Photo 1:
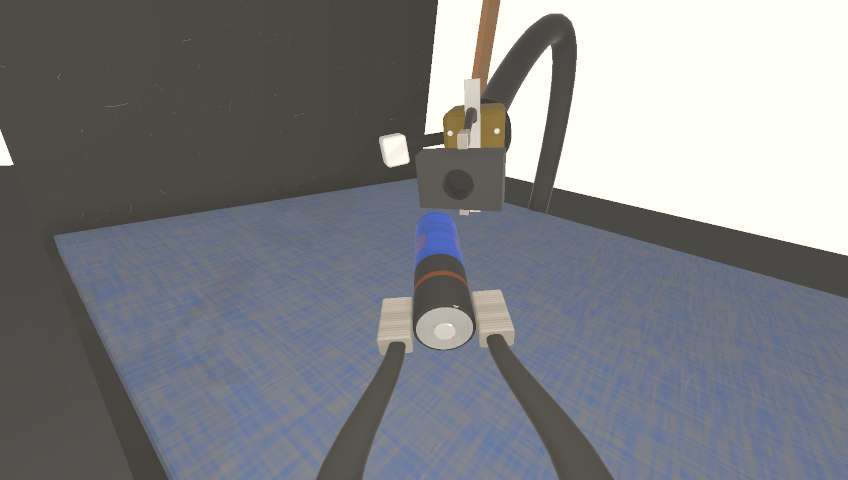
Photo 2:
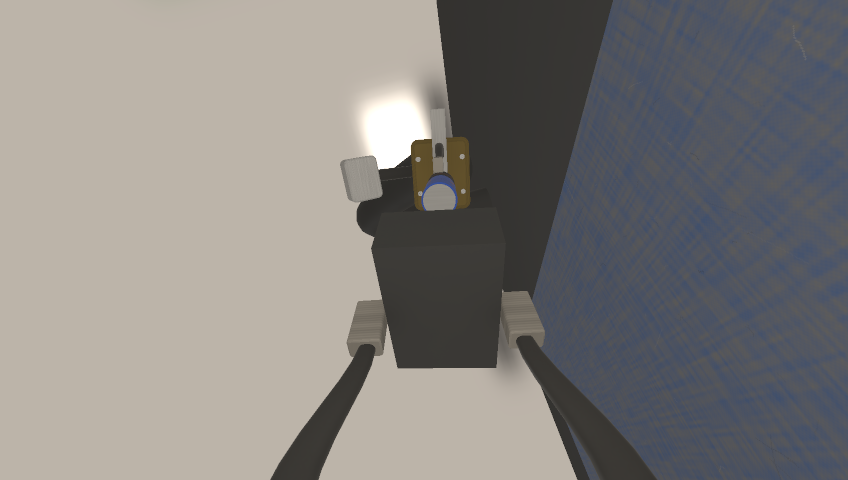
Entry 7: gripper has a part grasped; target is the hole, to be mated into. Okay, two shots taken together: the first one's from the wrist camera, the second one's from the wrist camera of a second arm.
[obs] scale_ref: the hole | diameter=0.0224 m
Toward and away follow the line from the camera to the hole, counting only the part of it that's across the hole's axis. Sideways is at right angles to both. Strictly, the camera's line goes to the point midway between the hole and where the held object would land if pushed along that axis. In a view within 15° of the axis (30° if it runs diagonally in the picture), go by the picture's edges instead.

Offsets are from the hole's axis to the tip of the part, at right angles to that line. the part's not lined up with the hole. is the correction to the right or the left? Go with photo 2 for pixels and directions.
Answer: to the right
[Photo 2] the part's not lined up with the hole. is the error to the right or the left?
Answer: to the left
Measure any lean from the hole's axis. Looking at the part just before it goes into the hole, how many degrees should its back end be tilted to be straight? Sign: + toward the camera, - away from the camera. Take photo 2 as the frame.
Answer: +18°
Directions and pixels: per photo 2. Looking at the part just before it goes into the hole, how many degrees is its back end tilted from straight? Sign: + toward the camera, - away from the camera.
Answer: -18°
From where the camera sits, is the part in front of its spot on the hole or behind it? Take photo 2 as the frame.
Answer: behind
